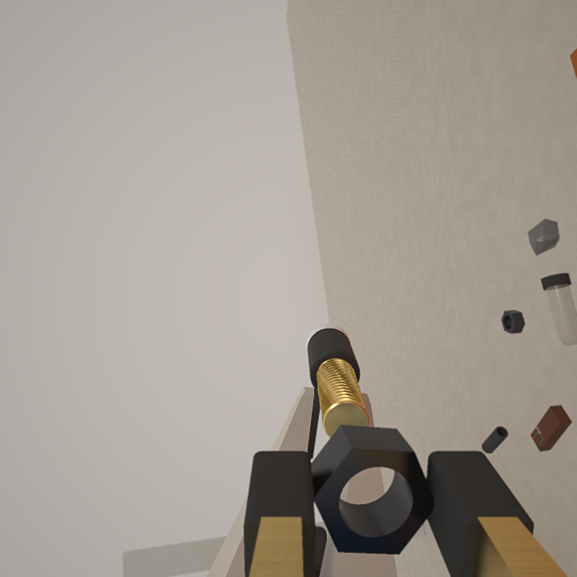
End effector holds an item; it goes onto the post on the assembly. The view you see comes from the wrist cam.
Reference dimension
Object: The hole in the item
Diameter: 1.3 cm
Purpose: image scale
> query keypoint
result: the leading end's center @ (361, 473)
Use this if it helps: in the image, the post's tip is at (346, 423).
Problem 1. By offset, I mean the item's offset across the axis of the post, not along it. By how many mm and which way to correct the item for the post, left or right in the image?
0.7 mm left
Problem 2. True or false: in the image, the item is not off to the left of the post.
True
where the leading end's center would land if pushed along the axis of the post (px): (346, 412)
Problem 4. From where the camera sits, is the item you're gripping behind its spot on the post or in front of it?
In front
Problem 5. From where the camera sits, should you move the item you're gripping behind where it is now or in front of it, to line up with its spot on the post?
Behind
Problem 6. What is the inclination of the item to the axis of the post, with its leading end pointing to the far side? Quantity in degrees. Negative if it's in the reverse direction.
4
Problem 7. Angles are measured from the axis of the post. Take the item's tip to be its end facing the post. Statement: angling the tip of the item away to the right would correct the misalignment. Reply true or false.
true
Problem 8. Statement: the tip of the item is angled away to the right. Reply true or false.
false
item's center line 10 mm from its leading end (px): (375, 501)
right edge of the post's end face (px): (369, 418)
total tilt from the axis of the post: 8 deg
